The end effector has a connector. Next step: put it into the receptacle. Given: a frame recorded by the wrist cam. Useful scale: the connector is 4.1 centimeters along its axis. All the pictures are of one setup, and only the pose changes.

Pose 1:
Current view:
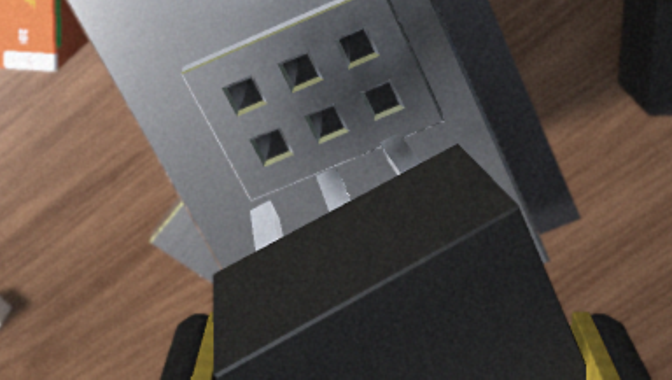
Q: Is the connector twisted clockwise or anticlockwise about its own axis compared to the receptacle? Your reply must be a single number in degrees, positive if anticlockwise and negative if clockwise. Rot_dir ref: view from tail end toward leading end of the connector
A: -1
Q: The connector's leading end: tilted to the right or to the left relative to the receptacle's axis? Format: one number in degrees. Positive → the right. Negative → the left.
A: -11
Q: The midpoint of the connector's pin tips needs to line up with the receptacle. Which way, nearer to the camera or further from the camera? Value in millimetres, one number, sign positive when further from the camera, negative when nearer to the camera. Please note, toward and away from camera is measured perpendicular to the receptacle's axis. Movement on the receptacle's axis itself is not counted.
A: -10.5
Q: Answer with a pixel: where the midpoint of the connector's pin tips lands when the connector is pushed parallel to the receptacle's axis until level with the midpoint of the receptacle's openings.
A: (345, 149)

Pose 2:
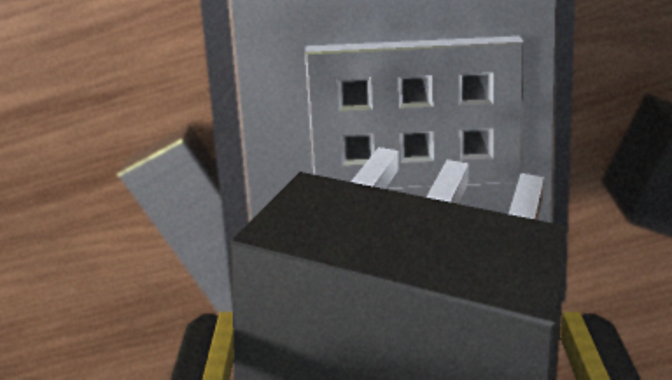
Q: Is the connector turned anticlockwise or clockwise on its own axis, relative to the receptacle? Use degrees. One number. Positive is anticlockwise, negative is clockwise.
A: -3
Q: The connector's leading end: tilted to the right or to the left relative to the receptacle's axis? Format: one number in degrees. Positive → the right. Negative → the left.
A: 20
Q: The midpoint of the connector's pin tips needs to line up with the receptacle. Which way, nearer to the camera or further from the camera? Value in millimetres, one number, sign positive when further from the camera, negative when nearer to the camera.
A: -4.3
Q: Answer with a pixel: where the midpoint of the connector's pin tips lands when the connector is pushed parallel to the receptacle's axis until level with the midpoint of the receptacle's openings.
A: (437, 135)

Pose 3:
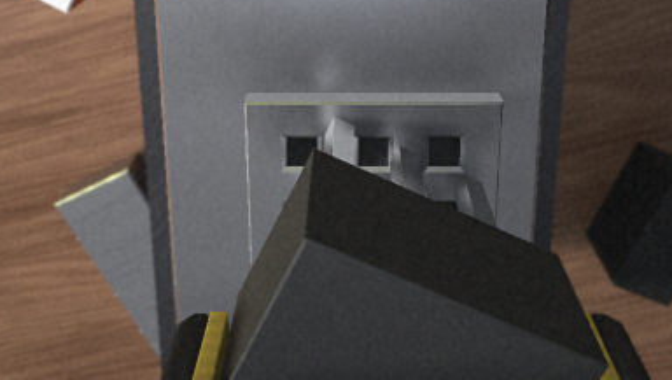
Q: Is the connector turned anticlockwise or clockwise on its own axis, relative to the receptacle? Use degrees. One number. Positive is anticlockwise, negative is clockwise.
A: -26
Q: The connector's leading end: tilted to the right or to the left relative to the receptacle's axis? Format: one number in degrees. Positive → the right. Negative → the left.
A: 0
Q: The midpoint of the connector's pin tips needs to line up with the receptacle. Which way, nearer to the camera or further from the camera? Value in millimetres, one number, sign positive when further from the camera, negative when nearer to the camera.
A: -0.4
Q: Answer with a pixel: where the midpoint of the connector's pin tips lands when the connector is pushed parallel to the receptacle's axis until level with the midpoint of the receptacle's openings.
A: (388, 187)

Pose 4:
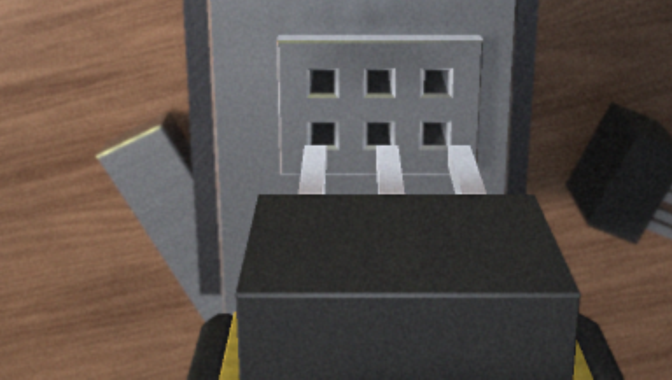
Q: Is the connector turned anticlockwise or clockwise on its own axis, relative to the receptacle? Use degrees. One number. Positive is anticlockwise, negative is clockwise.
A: 0
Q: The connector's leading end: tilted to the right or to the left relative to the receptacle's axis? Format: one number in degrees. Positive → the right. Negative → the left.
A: 0
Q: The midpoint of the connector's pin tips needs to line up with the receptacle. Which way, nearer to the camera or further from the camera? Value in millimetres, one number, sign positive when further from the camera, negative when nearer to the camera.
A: 0.0
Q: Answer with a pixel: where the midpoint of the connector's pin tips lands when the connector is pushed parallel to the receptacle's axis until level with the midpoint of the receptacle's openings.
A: (379, 109)

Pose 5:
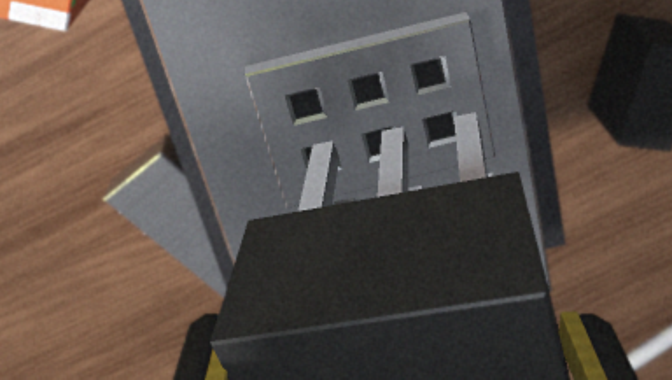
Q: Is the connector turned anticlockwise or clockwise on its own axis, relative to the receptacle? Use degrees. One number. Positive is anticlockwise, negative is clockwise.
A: 4
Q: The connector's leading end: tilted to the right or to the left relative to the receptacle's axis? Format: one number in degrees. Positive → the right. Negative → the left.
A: 10
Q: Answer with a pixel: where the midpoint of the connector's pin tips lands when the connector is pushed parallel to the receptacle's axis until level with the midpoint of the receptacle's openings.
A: (390, 114)
